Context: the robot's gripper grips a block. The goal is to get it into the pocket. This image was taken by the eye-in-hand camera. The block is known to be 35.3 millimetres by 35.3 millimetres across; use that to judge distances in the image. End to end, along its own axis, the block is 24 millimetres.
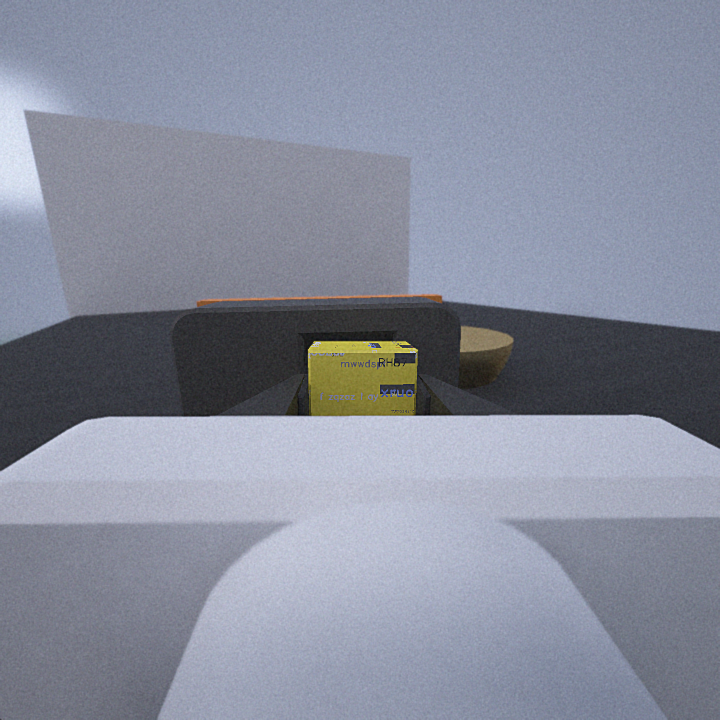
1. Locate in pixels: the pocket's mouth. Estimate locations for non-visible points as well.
(349, 379)
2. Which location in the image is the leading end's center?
(359, 385)
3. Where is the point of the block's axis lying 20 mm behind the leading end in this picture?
(362, 400)
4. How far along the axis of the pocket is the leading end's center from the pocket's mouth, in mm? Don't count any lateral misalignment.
14.5 mm
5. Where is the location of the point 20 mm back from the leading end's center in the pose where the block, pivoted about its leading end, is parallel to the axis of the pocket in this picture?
(362, 404)
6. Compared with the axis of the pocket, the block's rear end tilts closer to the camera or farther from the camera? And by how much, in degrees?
closer, 4°
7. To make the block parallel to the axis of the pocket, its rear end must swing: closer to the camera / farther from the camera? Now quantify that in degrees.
farther, 4°
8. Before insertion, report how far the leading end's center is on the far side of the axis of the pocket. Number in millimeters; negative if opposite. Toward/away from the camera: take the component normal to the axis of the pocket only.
-1.8
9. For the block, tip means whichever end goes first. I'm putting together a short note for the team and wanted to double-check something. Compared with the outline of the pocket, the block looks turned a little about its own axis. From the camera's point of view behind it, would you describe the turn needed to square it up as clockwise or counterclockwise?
Counterclockwise
